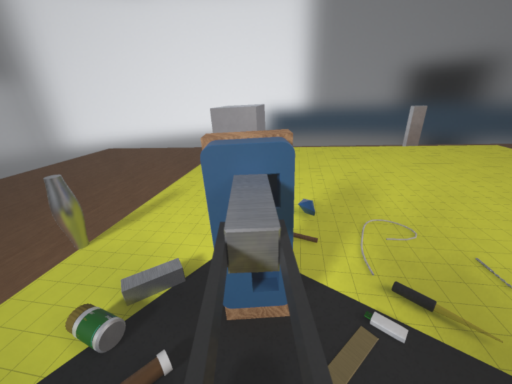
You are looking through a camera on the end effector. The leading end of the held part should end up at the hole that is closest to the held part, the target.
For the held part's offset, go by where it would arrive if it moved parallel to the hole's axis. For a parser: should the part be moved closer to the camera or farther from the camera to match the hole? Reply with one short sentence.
It should be moved farther from the camera.

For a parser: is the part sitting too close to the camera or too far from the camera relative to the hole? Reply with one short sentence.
It is too close to the camera.

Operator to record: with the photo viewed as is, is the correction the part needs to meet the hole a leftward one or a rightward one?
Rightward

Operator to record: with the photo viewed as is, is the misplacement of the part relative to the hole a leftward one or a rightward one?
Leftward

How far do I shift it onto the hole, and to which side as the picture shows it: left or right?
8 mm to the right
